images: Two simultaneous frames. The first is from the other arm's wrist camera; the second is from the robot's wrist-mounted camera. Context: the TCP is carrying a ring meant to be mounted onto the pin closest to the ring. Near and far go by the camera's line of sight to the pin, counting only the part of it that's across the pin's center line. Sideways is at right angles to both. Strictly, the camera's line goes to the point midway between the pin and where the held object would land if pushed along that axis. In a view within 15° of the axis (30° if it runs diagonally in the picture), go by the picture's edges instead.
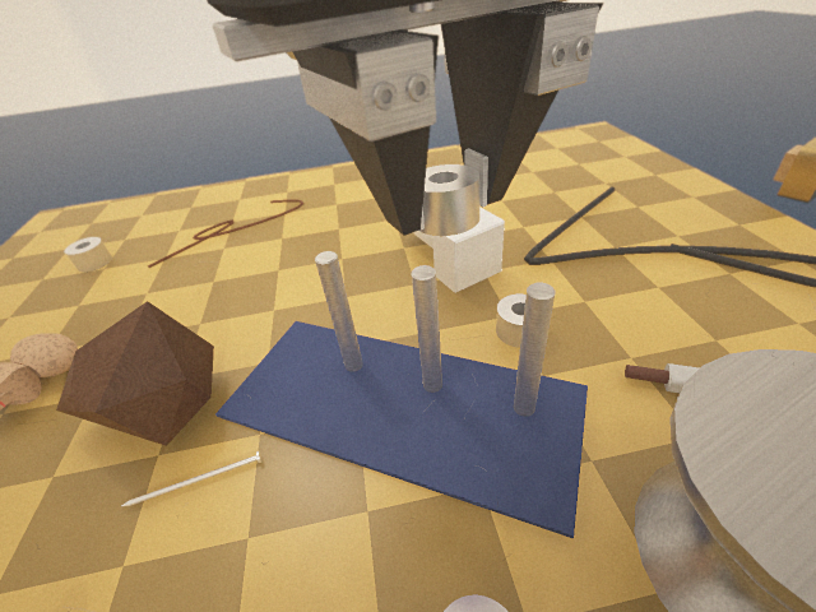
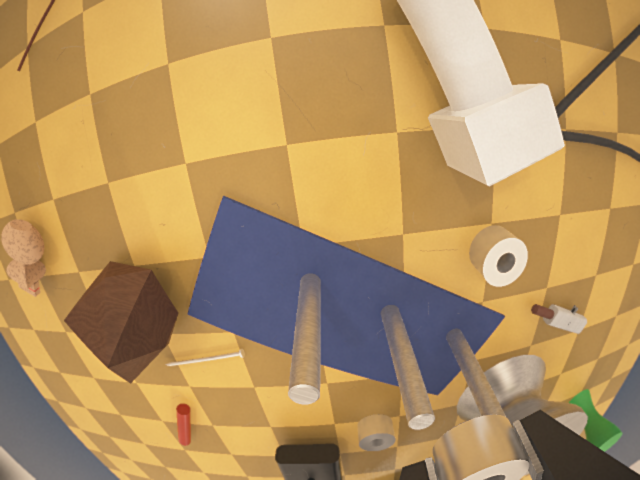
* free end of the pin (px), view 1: (423, 271)
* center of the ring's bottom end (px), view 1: (446, 220)
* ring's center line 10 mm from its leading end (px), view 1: (444, 191)
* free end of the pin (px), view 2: (422, 423)
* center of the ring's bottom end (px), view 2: (471, 439)
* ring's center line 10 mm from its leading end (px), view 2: (482, 469)
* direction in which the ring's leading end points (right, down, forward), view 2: [0.03, -0.35, 0.94]
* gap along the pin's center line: 13.9 mm
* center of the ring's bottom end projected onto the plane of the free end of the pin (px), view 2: (457, 402)
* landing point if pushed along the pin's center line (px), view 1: (447, 255)
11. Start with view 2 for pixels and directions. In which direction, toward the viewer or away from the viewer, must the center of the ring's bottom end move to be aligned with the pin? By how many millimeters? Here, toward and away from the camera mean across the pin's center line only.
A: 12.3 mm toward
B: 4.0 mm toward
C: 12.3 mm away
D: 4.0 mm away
D
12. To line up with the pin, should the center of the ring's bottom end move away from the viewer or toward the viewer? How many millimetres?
4.0 mm away
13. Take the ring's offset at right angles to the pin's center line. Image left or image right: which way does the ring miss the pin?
Image right
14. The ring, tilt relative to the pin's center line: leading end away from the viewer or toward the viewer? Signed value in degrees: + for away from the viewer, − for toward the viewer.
3
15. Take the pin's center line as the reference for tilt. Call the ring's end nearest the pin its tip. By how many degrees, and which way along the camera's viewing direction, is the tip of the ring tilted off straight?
3° away from the camera
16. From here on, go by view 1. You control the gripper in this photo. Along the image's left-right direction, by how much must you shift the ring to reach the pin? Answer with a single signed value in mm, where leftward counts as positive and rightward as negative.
+8.8 mm
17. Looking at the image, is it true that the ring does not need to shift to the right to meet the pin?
Yes
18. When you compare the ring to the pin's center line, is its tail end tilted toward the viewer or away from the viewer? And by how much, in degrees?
2 degrees away
